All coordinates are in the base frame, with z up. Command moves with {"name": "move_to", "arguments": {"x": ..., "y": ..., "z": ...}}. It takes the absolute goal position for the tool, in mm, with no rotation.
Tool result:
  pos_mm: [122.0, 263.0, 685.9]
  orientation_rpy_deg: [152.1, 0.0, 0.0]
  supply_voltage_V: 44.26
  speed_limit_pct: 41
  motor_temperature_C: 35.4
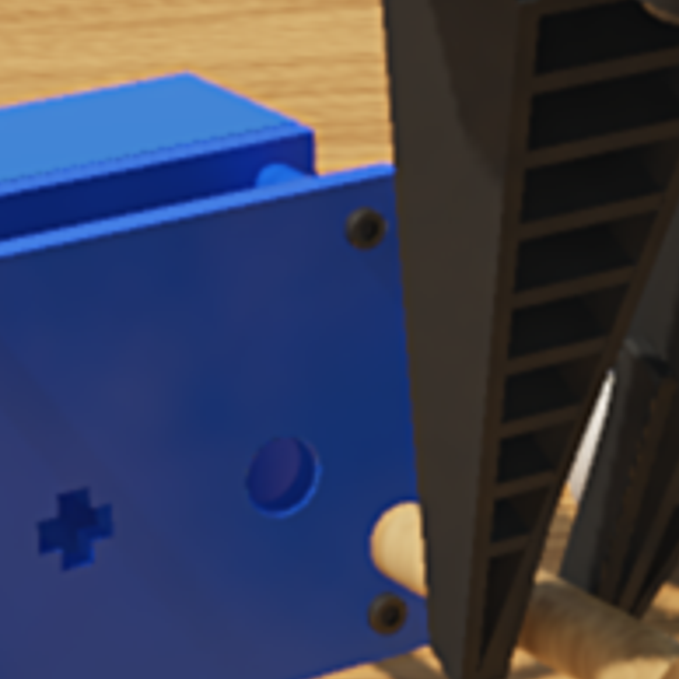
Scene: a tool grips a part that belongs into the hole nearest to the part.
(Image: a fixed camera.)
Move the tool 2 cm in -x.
{"name": "move_to", "arguments": {"x": 102.0, "y": 263.0, "z": 685.9}}
